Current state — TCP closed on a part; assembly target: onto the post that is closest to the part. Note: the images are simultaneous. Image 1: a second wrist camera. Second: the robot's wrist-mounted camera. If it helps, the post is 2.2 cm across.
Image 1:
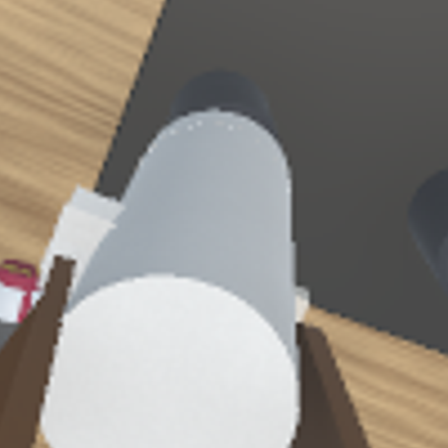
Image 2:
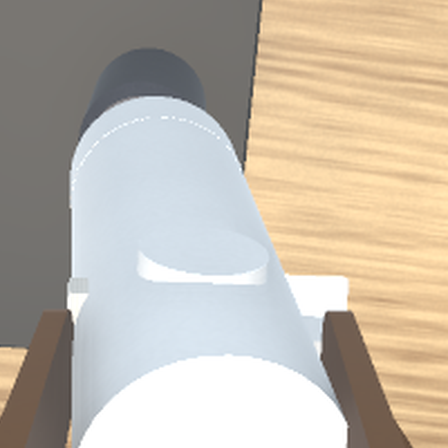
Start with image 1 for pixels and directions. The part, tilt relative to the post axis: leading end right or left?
Right

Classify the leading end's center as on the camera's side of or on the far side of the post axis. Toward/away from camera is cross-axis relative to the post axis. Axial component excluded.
Camera's side

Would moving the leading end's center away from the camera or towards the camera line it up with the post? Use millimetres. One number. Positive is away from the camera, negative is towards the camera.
+1.1

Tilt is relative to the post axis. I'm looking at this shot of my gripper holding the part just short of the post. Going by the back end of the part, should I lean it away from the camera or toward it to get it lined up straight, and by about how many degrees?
Away from the camera, 4°
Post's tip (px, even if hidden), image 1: (225, 162)
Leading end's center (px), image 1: (214, 185)
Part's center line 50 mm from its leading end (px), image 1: (193, 280)
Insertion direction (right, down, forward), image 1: [0.00, -0.41, 0.91]
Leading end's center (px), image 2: (154, 178)
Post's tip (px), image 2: (141, 148)
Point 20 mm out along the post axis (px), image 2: (136, 183)
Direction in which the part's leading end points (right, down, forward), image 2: [-0.10, -0.44, 0.89]
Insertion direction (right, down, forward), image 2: [0.00, -0.42, 0.91]
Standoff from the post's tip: 17.1 mm
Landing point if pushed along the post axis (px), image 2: (158, 148)
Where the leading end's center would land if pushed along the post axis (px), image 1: (211, 158)

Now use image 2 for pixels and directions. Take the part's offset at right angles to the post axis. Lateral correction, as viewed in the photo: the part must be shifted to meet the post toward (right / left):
Left

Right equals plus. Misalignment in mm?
2.8 mm
